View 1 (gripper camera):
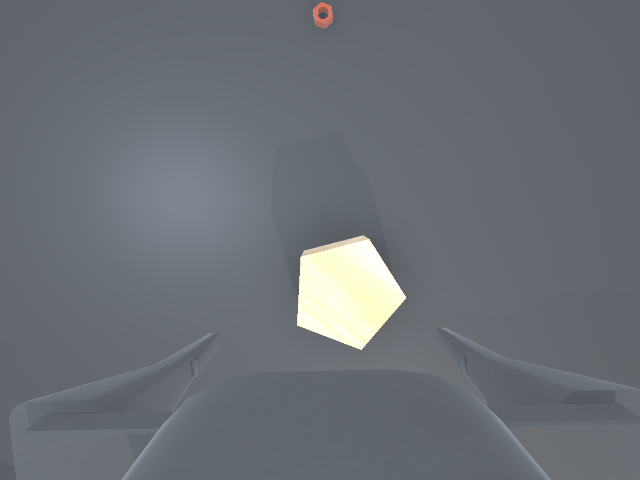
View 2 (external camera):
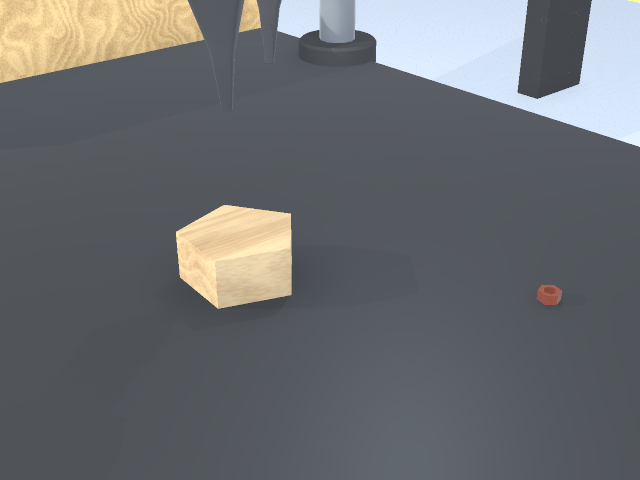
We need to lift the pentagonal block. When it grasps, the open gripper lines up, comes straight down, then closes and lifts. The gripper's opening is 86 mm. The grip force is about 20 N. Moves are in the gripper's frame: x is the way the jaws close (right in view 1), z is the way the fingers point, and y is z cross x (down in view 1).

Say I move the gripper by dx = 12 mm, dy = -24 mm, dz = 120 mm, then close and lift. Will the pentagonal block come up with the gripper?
No

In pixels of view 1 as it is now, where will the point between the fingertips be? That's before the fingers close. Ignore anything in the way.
[340, 244]

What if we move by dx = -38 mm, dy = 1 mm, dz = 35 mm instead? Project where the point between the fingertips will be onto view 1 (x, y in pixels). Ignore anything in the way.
[252, 314]

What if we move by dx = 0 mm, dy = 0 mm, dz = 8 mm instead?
[327, 328]

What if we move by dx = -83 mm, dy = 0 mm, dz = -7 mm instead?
[109, 348]

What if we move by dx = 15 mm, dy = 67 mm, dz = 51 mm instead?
[356, 416]

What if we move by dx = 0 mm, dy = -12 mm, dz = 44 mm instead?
[325, 282]

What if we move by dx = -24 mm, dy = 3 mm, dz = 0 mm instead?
[268, 345]

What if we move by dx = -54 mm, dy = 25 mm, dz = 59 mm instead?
[234, 341]
